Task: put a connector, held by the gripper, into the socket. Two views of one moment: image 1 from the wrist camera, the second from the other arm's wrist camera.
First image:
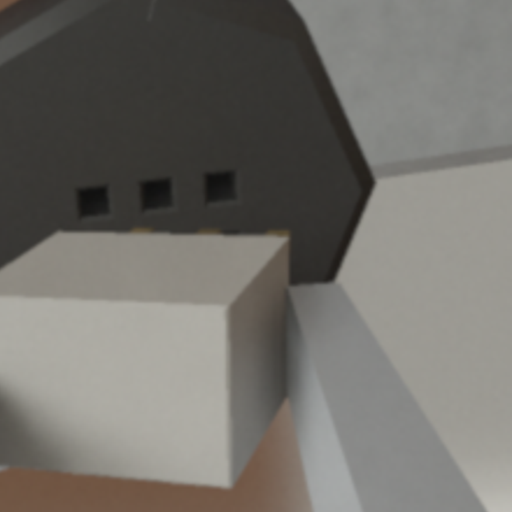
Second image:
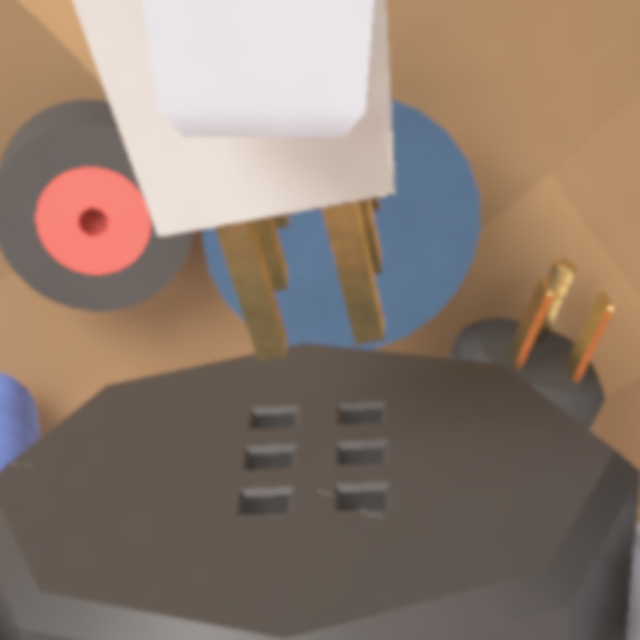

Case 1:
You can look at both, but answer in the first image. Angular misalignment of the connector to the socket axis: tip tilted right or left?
Right

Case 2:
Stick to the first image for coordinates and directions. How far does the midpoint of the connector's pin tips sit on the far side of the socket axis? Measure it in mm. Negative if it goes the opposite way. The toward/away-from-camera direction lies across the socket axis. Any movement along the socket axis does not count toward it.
+1.7

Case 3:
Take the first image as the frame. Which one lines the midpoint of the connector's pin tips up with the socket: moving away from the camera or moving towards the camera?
Towards

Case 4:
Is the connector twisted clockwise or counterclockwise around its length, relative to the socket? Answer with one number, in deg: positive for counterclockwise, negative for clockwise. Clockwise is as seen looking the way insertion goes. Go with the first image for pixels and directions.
-2

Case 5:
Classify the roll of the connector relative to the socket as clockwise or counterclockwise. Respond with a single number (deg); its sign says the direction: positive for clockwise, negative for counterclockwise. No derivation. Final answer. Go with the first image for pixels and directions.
+2

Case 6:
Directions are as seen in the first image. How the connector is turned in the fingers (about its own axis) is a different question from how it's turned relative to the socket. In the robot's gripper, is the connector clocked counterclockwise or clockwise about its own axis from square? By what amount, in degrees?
1 deg clockwise

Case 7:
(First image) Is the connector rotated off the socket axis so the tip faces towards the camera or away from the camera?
Away

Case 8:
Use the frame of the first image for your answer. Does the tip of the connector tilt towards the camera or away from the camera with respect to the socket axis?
Away
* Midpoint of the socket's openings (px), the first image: (161, 226)
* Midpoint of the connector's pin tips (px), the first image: (211, 273)
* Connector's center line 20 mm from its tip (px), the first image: (161, 324)
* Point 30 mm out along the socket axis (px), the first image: (178, 326)
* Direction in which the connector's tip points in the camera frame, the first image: [0.36, -0.41, 0.84]
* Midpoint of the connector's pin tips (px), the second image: (320, 274)
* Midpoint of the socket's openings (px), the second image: (316, 454)
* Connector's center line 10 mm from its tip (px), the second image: (294, 173)
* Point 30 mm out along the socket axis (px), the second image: (292, 89)
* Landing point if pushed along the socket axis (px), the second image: (329, 429)
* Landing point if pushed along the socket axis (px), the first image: (200, 230)

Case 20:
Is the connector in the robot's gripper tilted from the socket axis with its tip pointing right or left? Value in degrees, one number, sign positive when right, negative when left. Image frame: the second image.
+9

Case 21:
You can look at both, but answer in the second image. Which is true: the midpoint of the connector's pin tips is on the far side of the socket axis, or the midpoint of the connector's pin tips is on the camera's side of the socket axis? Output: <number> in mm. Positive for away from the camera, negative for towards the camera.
+5.0

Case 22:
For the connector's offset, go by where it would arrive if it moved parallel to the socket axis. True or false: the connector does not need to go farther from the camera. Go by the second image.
True

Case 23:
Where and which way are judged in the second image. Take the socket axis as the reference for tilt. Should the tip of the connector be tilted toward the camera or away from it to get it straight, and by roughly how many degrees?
Toward the camera, 20°

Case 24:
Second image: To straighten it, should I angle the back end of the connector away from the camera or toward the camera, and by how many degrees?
Away from the camera, 20 degrees
